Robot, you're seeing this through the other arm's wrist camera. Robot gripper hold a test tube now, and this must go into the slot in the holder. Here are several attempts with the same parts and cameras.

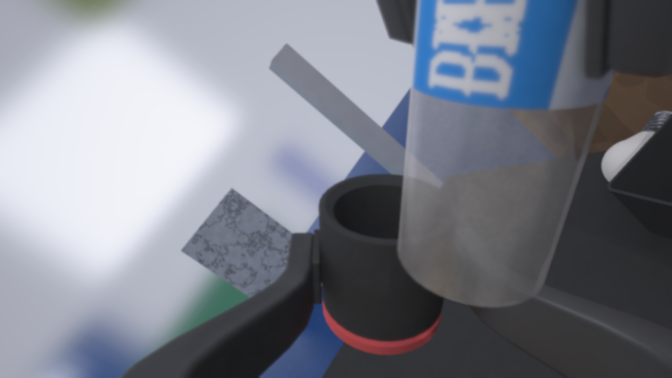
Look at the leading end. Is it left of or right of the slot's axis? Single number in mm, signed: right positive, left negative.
+18
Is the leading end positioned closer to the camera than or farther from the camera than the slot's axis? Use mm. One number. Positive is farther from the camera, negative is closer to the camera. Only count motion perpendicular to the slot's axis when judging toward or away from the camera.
-21
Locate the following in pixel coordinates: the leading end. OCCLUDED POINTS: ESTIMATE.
(466, 259)

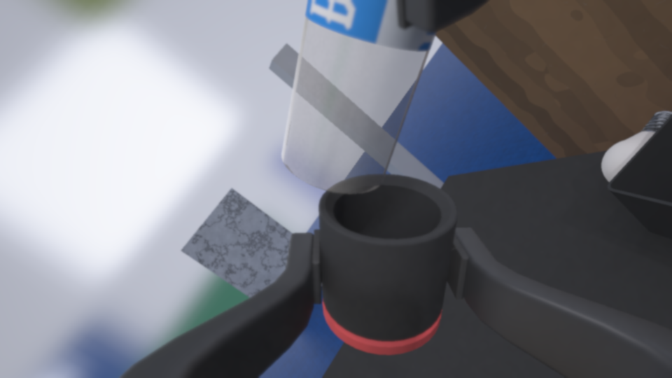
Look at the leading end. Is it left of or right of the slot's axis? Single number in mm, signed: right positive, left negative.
-14
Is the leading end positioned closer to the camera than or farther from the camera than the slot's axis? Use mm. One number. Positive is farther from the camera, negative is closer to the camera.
+2
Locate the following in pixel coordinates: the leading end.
(332, 166)

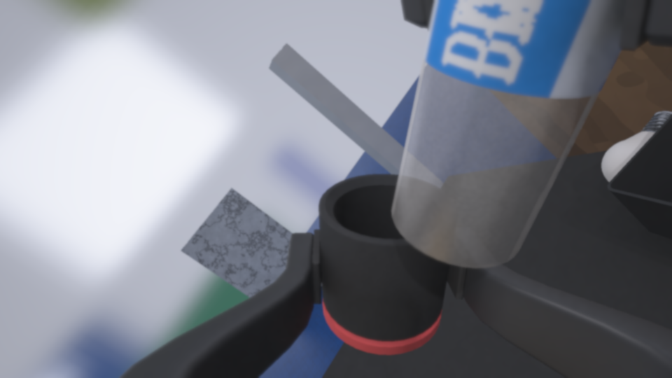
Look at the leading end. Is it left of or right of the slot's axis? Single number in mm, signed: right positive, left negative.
+15
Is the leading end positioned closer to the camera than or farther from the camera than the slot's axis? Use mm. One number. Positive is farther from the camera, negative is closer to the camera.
-13
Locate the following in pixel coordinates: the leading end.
(453, 224)

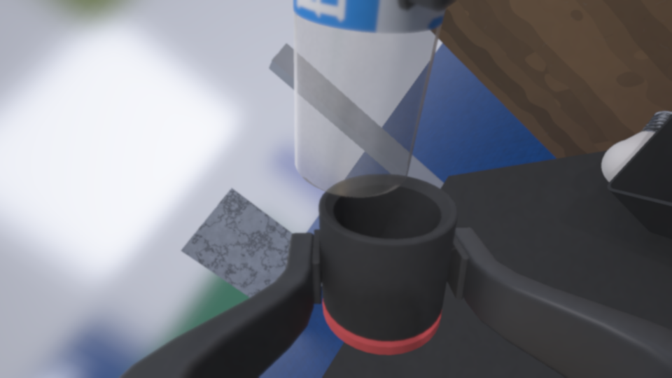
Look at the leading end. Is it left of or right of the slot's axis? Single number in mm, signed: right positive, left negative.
-9
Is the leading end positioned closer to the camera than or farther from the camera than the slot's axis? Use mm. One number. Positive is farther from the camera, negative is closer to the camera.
-4
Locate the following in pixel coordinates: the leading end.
(351, 165)

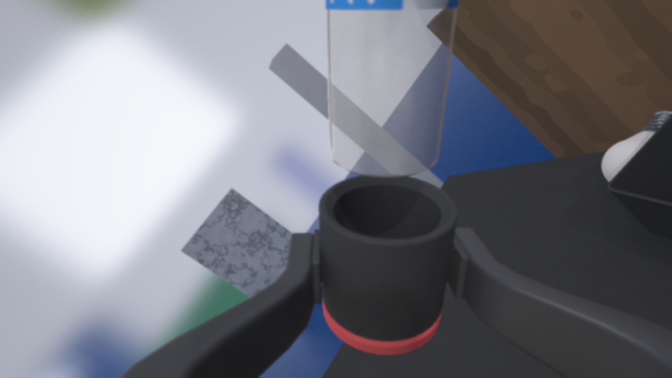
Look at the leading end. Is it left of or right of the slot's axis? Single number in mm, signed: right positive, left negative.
-2
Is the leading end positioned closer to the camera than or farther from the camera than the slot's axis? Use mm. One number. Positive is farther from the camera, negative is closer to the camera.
+2
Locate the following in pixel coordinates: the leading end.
(382, 156)

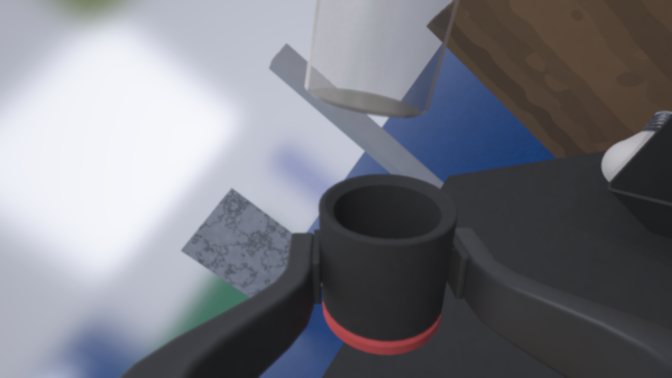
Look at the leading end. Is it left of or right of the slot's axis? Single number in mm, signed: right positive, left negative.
-6
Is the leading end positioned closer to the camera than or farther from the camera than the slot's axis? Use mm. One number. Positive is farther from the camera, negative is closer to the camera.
-4
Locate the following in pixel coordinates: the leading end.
(365, 101)

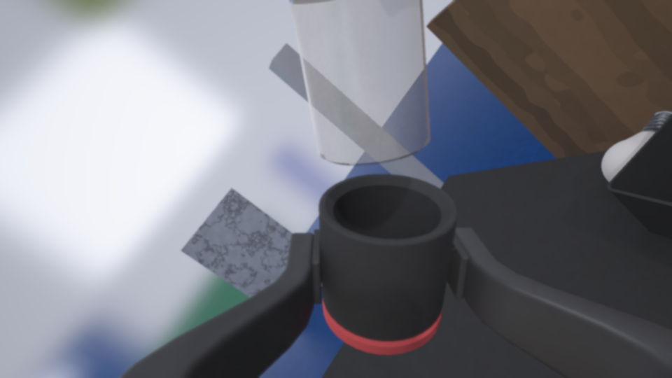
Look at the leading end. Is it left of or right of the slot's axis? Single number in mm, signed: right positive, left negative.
-4
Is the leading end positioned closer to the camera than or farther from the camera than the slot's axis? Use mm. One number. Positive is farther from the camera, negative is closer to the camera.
-1
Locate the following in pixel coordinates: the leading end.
(373, 147)

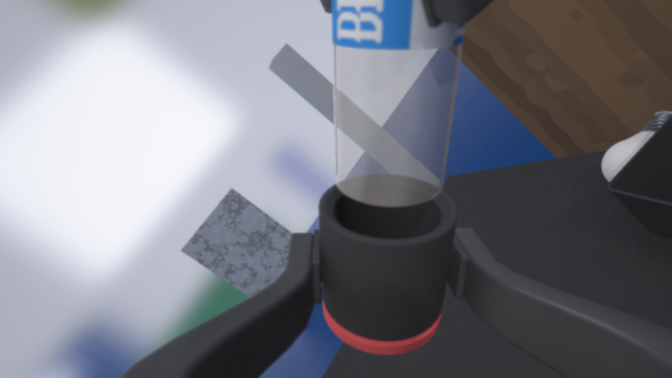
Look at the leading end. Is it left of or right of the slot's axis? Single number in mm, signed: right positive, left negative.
0
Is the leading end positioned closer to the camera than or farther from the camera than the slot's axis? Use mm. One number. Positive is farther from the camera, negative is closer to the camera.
0
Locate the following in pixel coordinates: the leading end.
(387, 183)
